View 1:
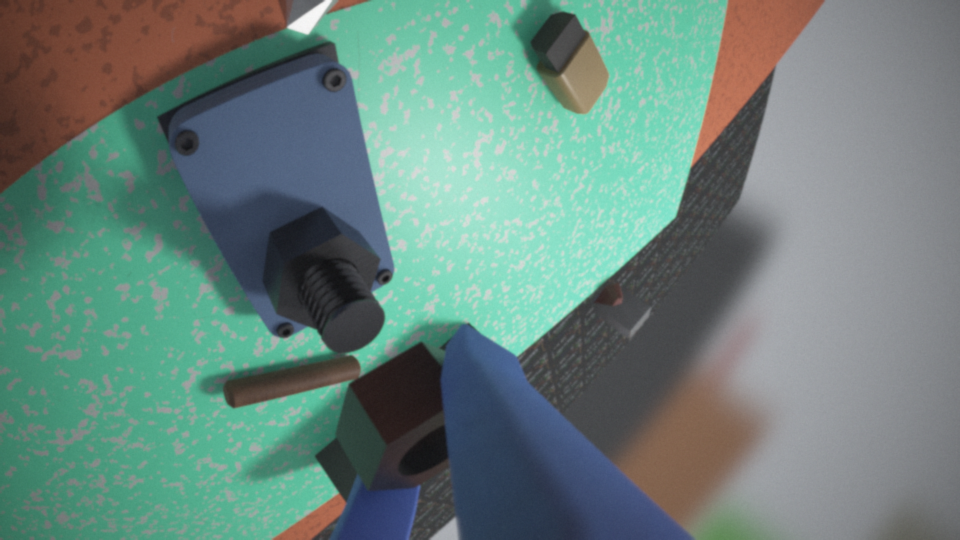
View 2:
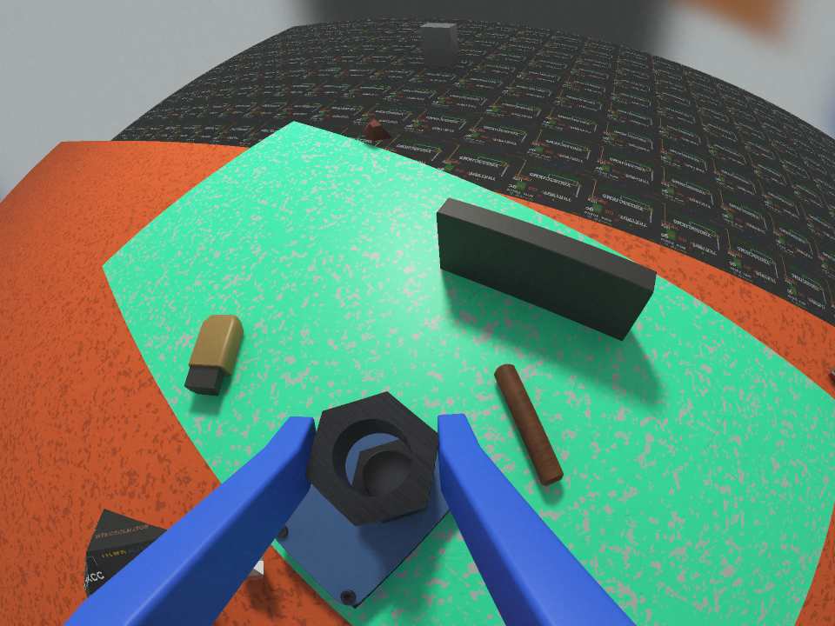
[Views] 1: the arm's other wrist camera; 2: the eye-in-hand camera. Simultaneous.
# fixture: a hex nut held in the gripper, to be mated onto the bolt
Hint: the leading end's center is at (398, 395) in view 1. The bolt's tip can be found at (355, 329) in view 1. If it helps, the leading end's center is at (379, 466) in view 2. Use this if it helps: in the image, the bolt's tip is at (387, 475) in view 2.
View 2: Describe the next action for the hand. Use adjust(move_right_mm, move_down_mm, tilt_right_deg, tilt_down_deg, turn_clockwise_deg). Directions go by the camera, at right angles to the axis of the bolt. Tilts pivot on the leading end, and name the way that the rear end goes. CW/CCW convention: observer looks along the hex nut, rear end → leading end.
adjust(0.0, -0.2, 0, 0, 0)
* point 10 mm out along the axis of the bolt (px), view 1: (372, 354)
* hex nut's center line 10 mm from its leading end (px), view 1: (420, 425)
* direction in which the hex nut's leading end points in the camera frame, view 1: [-0.59, -0.57, 0.57]
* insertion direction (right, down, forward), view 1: [-0.59, -0.57, 0.57]
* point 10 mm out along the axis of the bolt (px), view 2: (384, 471)
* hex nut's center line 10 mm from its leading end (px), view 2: (375, 461)
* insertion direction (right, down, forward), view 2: [0.02, 0.51, 0.86]
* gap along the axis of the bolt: 25 mm
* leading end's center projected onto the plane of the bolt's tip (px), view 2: (387, 475)
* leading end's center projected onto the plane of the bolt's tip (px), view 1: (355, 329)
